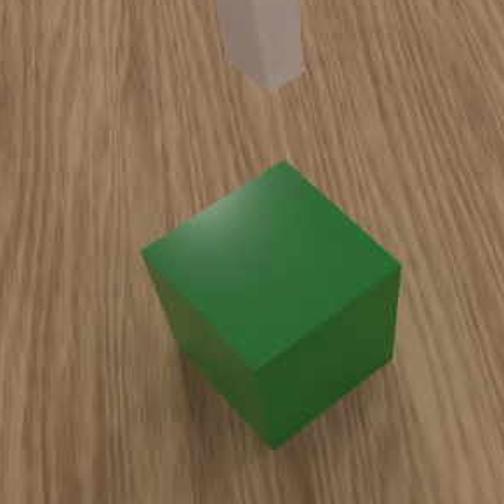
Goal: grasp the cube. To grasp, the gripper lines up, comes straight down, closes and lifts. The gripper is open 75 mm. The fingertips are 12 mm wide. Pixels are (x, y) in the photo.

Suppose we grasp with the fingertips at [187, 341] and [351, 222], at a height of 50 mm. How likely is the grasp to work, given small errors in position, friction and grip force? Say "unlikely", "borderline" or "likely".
likely
